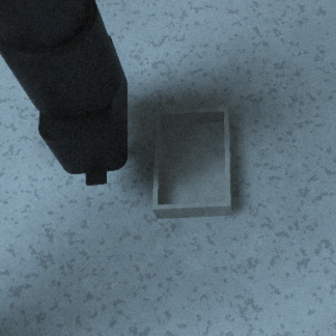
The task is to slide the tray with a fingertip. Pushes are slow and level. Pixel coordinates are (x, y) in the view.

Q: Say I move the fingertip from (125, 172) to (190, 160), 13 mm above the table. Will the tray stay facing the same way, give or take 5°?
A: Yes.
